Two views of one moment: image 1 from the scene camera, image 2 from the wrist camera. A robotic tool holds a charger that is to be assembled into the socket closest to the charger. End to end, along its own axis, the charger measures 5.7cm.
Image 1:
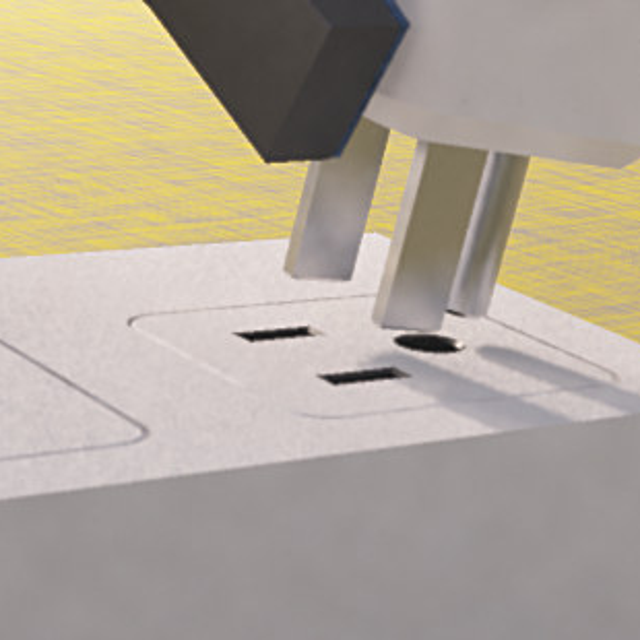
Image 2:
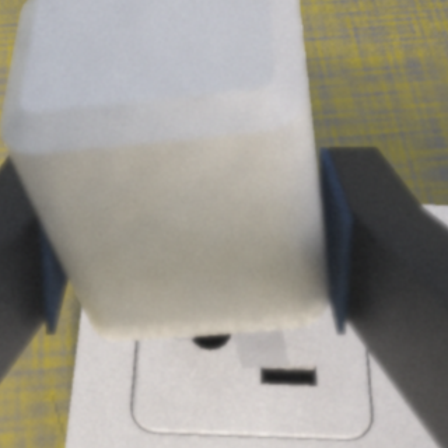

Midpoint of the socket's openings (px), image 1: (372, 349)
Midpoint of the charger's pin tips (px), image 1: (406, 308)
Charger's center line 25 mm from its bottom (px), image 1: (483, 18)
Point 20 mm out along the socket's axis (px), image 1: (393, 112)
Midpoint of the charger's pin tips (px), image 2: (227, 324)
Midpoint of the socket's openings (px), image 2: (251, 331)
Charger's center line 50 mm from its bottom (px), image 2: (161, 79)
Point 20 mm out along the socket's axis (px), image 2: (258, 262)
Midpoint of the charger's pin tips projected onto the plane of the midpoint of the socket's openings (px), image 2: (226, 333)
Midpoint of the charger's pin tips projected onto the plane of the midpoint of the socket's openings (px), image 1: (403, 343)
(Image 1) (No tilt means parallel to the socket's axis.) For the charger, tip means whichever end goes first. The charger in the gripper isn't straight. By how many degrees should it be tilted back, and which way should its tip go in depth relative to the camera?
2°, tip away from the camera
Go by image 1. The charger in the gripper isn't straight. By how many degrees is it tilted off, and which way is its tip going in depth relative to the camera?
2°, tip toward the camera
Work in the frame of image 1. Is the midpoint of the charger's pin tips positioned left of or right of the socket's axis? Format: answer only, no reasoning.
Right
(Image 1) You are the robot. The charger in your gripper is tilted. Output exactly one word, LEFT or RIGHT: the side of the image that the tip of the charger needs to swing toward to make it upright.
RIGHT
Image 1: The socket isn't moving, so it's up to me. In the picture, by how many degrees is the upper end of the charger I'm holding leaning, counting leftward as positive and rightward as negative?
-9°
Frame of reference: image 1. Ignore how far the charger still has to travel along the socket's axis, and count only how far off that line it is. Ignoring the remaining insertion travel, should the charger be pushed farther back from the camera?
No.
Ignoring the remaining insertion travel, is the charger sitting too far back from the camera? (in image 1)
Yes.
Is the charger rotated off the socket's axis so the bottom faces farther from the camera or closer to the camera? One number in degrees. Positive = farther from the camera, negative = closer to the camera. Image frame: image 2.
-3
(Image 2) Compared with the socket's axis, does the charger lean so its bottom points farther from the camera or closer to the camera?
Closer
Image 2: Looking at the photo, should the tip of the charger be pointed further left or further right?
It should be pointed further left.
